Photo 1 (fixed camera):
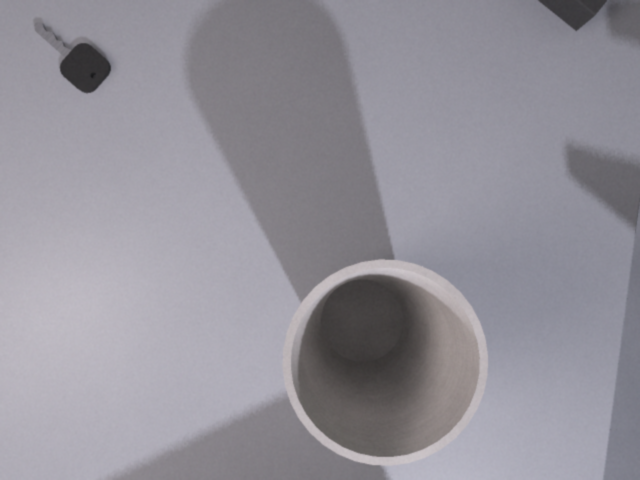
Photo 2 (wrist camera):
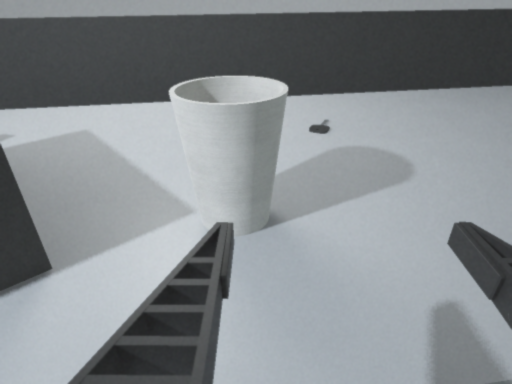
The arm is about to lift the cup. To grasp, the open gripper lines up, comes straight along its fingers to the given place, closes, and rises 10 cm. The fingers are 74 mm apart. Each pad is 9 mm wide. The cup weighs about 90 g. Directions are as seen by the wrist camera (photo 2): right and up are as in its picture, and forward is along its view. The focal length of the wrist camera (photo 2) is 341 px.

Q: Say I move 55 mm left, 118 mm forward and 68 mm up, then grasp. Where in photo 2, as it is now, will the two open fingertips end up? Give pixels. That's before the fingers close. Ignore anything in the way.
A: (165, 113) and (272, 112)

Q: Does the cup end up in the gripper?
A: No.

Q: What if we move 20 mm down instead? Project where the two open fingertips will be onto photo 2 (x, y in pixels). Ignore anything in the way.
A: (234, 289) and (449, 289)
